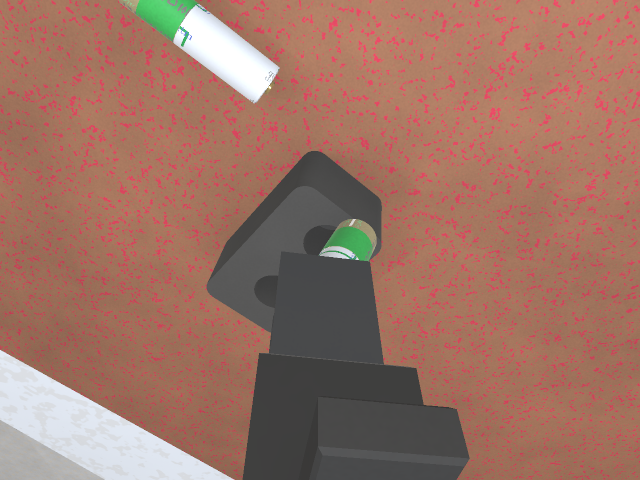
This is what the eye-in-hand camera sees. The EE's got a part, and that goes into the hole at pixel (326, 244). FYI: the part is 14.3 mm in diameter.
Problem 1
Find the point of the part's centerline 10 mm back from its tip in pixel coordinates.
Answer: [347, 252]

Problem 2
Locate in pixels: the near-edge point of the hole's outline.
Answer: [329, 225]

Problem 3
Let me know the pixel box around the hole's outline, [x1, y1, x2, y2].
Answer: [303, 225, 350, 263]

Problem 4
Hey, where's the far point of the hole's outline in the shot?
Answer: [324, 263]

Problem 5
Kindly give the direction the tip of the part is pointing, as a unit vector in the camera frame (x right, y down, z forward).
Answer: [0.33, -0.46, 0.82]

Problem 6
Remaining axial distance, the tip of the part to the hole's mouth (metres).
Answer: 0.003 m

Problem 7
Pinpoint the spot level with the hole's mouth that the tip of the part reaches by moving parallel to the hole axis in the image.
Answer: [356, 231]

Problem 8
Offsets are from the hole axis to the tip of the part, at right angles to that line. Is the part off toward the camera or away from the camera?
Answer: toward the camera

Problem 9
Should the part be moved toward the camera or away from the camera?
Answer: away from the camera

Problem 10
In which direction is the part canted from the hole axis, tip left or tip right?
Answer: right

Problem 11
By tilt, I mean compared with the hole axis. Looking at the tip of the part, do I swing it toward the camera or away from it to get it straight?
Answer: Toward

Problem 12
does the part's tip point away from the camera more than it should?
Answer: yes
